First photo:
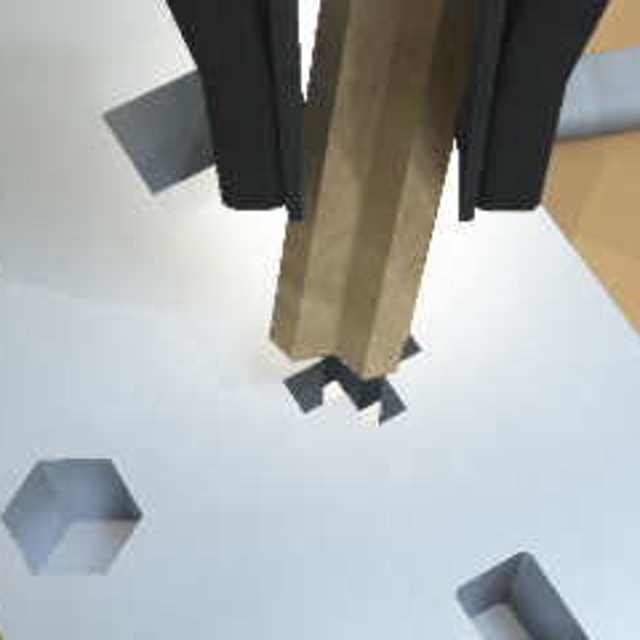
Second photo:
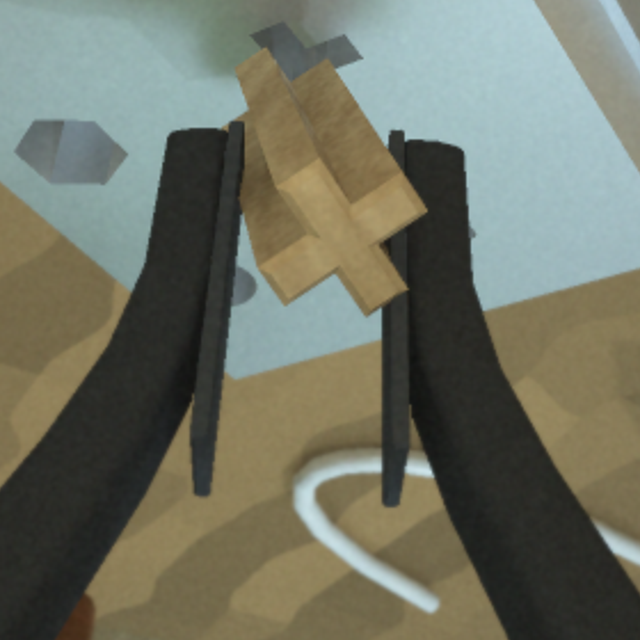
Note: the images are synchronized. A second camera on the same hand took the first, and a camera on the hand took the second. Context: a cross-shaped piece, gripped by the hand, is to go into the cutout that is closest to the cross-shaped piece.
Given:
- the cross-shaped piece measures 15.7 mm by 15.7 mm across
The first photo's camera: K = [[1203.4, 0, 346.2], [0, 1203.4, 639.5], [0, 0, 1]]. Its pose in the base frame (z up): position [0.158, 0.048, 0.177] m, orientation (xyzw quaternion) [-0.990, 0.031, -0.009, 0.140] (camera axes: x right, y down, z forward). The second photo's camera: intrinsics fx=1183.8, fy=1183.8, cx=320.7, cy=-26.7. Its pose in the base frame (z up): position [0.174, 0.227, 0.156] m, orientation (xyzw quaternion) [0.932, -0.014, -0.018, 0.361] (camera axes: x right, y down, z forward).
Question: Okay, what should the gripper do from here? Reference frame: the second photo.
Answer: Swing the cross-shaped piece's rear end 9° left and 32° away from the camera, pivoting on its tip. Move the cross-shaped piece 2 mm right and 1 mm towards the camera. Then push it straight in.

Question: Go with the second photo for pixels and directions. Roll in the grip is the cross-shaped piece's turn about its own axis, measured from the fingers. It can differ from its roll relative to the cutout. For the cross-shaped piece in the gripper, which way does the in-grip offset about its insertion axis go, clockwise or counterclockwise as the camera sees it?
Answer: counterclockwise

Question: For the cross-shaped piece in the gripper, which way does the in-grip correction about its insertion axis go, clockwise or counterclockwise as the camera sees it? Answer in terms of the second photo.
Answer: clockwise
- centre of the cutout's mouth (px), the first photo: (352, 365)
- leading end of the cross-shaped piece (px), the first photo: (338, 345)
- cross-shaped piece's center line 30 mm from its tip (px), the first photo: (393, 62)
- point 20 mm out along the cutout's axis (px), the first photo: (355, 265)
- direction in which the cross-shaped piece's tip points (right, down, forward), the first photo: [-0.18, 0.73, 0.66]
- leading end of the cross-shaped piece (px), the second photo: (283, 105)
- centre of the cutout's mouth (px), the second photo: (299, 67)
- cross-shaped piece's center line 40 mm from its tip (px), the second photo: (341, 235)
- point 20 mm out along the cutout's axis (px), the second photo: (292, 194)
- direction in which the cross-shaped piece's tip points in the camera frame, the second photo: [-0.16, -0.19, 0.97]
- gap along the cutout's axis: 6 mm
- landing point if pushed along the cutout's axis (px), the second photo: (285, 71)
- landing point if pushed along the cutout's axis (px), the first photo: (338, 371)
